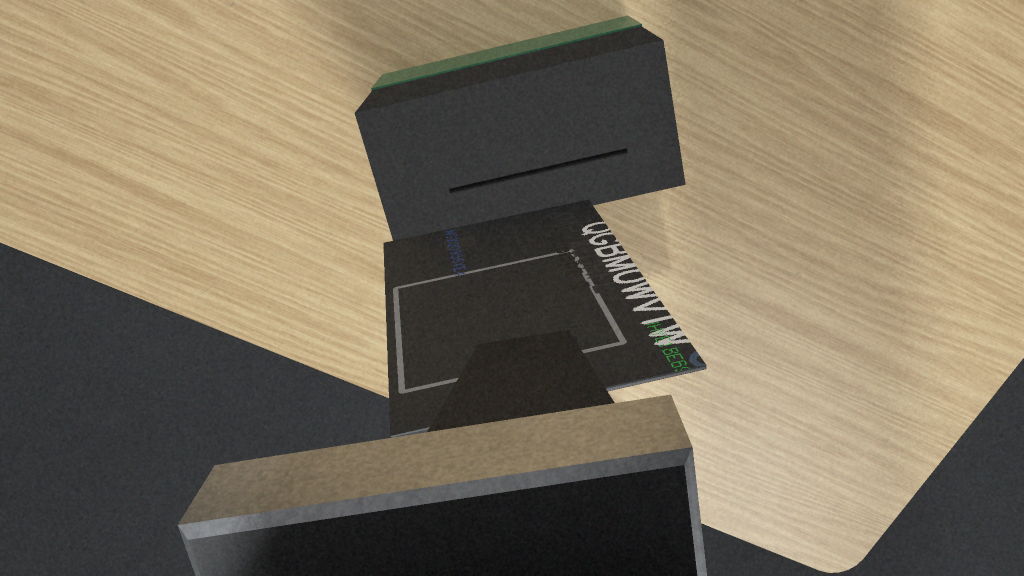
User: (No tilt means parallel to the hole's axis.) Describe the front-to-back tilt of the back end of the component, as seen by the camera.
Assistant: Leaning away from the camera
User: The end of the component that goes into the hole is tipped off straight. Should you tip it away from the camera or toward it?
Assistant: away
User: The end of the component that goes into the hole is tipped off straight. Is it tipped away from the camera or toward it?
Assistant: toward
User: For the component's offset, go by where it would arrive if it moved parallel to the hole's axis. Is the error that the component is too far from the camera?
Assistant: Yes
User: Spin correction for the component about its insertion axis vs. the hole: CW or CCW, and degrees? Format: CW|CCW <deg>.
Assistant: CCW 3
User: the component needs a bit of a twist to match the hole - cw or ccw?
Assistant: ccw
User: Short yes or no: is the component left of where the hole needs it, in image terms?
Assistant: Yes
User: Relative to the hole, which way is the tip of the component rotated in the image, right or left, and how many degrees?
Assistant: Left, 7 degrees
